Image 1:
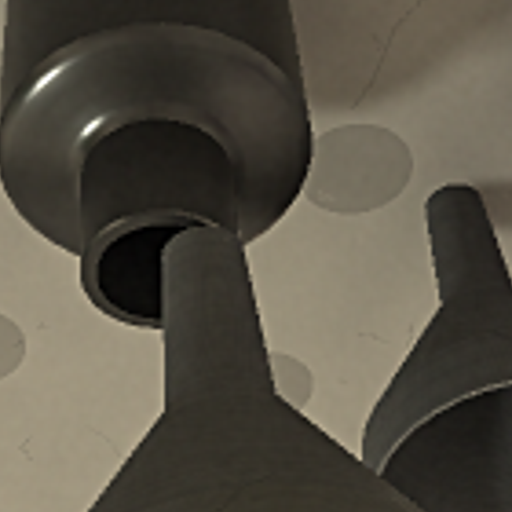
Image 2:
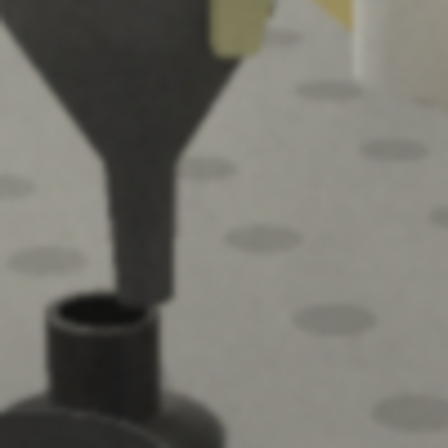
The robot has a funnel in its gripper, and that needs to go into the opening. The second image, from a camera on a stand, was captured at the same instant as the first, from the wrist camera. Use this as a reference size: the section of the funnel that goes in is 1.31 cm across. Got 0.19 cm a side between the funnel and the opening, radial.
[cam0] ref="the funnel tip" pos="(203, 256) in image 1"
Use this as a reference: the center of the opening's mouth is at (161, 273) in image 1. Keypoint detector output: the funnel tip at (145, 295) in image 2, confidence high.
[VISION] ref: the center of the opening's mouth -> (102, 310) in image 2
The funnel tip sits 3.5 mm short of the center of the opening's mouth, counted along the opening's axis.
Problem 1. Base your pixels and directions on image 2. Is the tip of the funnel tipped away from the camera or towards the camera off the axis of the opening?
away
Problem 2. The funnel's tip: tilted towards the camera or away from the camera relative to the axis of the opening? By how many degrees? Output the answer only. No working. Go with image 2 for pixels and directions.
away, 3°
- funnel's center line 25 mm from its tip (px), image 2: (140, 165)
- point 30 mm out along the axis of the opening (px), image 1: (169, 450)
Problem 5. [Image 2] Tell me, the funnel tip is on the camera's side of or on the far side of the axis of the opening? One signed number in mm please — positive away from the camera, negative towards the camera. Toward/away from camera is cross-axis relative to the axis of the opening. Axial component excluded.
-1.6
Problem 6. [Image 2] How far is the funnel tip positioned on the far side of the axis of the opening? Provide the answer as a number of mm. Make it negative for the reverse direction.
-1.6
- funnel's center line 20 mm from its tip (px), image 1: (217, 375)
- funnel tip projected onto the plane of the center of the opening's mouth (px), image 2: (145, 313)
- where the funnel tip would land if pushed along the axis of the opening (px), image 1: (201, 237)
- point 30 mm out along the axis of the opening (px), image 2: (98, 152)
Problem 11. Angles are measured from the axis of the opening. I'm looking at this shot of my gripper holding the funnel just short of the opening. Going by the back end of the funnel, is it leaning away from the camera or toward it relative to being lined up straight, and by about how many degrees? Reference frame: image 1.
Away from the camera, 2°
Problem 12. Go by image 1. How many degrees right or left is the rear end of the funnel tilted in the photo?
2° right.
